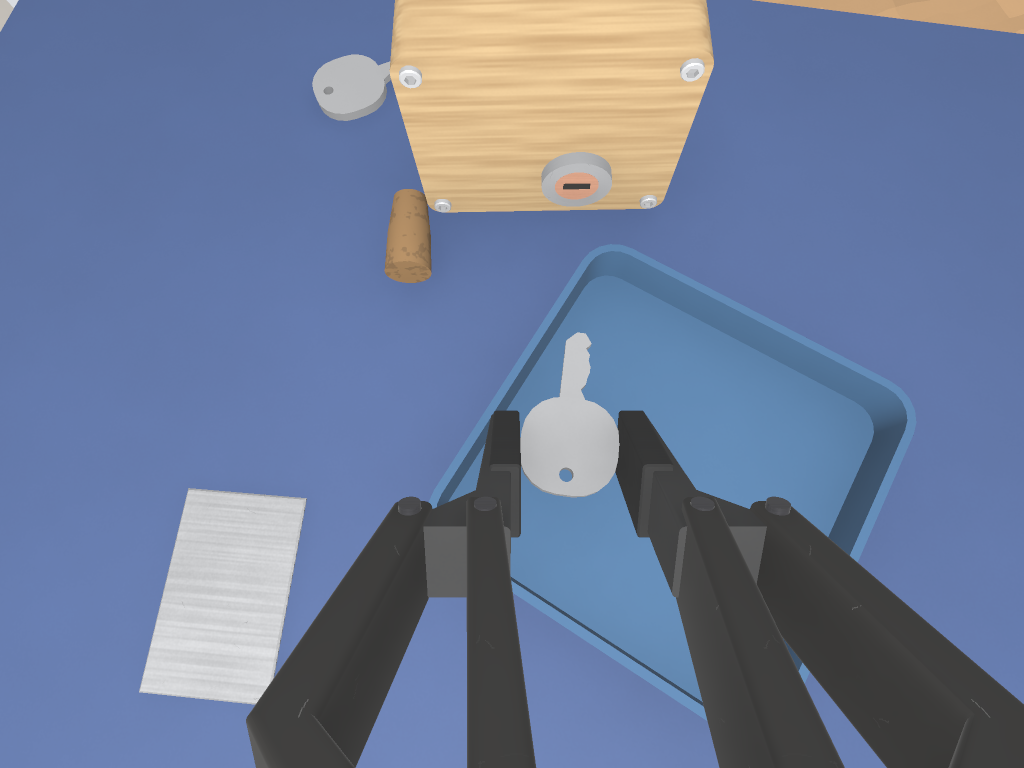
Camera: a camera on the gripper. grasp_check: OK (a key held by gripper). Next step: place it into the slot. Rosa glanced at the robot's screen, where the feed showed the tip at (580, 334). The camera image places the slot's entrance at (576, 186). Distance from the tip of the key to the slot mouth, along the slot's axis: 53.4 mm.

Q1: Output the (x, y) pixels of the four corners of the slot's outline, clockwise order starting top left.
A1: (563, 183), (590, 183), (589, 189), (562, 189)
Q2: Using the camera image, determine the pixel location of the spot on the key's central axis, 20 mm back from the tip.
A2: (574, 397)
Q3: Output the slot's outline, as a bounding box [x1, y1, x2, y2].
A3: [562, 183, 590, 189]
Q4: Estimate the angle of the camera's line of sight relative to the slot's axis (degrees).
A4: 55
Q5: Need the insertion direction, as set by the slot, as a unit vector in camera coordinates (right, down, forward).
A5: [0.00, -0.96, 0.29]
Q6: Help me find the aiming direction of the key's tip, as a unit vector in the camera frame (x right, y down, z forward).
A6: [0.13, -0.95, 0.29]
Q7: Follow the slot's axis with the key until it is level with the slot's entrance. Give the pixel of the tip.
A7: (575, 183)
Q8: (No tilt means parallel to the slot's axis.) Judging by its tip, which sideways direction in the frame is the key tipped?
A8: Right
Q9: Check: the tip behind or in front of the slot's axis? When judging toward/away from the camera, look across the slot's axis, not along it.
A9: in front
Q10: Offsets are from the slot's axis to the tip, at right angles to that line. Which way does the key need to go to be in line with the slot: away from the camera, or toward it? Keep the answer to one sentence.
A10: It needs to go away from the camera.
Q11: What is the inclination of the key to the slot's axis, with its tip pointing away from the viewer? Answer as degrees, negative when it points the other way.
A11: 1
